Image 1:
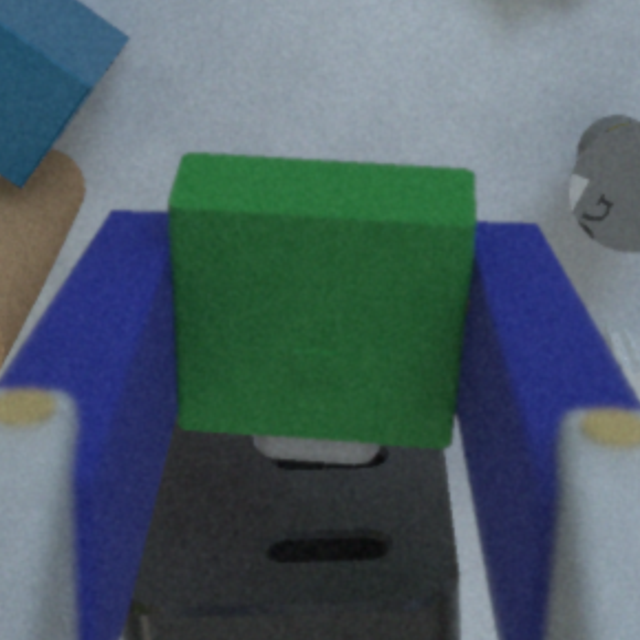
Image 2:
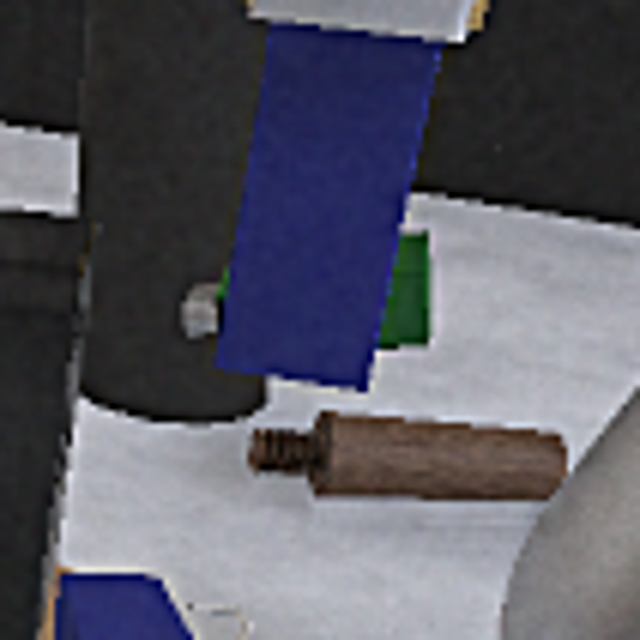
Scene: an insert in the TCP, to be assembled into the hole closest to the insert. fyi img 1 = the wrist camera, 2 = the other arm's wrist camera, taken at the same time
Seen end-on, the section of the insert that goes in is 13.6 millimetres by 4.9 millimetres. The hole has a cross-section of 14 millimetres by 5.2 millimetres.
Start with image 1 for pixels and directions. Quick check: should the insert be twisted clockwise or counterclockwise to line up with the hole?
counterclockwise

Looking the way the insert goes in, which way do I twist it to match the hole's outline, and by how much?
Counterclockwise, 3°

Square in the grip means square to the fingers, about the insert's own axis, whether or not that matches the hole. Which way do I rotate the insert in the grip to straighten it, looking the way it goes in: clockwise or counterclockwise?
counterclockwise

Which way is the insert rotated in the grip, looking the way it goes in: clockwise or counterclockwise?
clockwise

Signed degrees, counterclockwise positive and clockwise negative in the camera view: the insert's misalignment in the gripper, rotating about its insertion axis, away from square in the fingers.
-3°

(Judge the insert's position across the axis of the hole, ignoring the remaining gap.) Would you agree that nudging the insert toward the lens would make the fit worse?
Yes

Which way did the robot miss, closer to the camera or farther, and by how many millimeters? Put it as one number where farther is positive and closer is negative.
-4.8 mm

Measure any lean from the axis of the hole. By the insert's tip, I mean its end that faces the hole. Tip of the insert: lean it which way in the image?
Right

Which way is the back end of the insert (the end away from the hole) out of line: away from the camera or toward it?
Toward it

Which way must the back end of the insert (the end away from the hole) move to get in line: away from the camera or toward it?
Away from the camera
